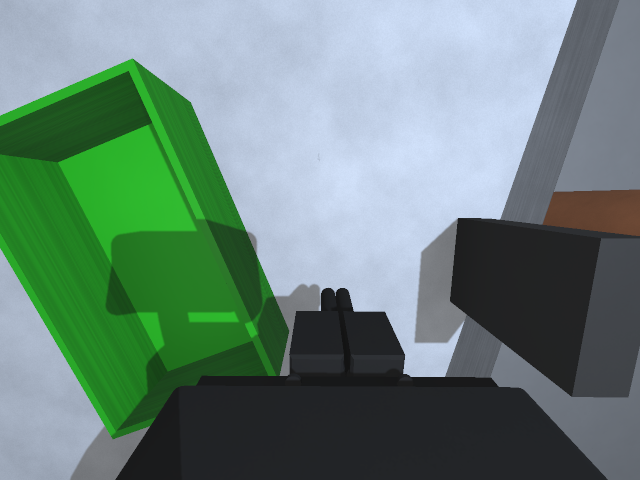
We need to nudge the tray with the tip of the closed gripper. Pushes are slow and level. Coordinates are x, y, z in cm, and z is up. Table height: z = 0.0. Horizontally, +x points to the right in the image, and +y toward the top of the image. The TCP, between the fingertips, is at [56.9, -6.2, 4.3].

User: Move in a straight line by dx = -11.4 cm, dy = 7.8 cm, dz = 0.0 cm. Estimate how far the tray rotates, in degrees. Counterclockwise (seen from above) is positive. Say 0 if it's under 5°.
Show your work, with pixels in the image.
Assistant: The push goes from [334, 301] to [116, 157].
In the image, it goes mostly left.
The center of mass is at [161, 255]. Projected to the push's height, it's at [137, 264].
The push's line passes above the center of mass.
Pushing left, above the center of mass, turns it counterclockwise.
Answer: 22

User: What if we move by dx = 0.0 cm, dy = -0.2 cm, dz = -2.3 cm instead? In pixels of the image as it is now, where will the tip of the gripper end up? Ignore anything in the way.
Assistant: [332, 290]

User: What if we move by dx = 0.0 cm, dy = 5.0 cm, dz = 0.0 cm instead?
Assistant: [335, 212]

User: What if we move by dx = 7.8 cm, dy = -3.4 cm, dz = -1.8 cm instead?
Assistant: [450, 339]

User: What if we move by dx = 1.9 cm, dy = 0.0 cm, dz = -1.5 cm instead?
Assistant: [363, 291]
